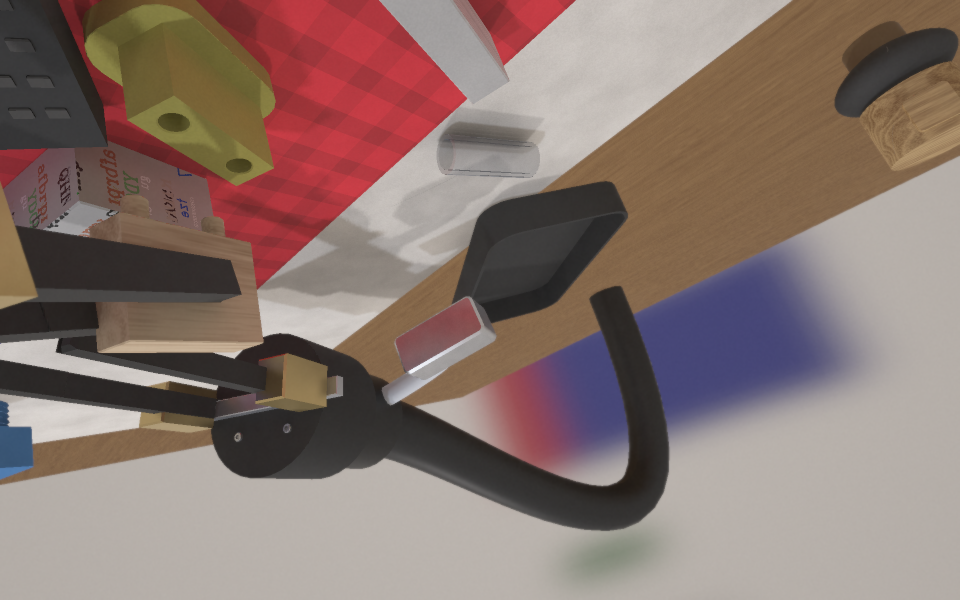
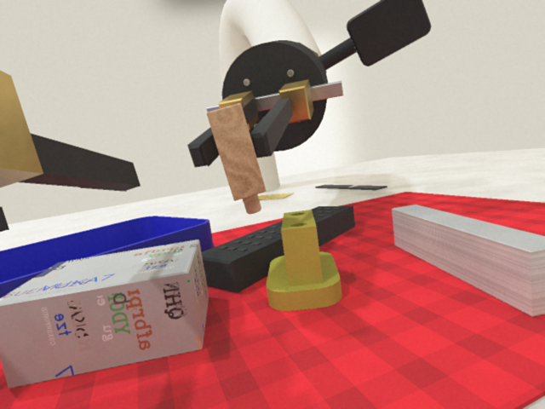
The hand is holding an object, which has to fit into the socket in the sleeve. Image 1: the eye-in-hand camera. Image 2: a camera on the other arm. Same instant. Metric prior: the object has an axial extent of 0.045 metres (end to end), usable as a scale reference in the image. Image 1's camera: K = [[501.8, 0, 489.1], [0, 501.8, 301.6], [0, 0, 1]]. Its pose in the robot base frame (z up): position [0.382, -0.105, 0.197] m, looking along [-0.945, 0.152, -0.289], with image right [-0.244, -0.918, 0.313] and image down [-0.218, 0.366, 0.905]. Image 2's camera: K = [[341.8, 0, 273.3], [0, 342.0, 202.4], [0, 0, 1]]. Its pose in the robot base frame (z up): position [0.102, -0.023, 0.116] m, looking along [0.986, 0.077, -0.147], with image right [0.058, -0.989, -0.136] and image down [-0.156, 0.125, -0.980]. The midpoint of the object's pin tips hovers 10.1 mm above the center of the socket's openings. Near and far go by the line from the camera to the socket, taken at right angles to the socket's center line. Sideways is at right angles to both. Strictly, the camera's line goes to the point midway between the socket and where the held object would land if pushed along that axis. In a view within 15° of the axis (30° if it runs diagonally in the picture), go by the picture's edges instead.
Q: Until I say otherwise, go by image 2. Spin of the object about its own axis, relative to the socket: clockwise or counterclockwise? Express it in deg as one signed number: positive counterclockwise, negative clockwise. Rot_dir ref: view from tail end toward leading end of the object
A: 11

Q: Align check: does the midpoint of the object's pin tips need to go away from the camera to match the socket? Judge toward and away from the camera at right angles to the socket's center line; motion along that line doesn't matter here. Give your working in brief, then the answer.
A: Image 2: leading end at (252, 206), socket at (298, 218)
Image 1: leading end at (175, 209), socket at (209, 146)
Let g be the gap along the axis, d the offset away from image 2's camera, and s the offset to the right in image 2
s ≈ -21.2 mm
In image 2 it looks 8.6 mm out along the axis: 0.98 g + 0.2 d + 0.01 s = 8.6
In image 1 it looks -12.7 mm across the axis (right is positive): -0.66 d + 0.75 s = -12.7
Solving: g = 10.0 mm, d = -4.8 mm
So: Yes

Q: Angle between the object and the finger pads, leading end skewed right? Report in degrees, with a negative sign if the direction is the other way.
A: 6

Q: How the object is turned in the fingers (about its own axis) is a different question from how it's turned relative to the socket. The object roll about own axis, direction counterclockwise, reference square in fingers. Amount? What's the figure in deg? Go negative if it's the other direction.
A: 21

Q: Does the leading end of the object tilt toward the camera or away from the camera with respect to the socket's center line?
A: Away

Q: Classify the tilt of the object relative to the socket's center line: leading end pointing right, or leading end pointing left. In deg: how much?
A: 8° right

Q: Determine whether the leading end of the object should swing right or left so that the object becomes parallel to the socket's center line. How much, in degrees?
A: 8° left

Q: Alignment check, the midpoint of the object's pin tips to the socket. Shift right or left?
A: Right
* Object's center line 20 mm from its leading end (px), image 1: (182, 269)
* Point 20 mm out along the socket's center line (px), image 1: (219, 202)
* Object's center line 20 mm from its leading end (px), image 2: (239, 165)
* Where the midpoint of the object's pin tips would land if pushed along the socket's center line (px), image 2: (255, 226)
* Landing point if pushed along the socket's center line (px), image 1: (171, 183)
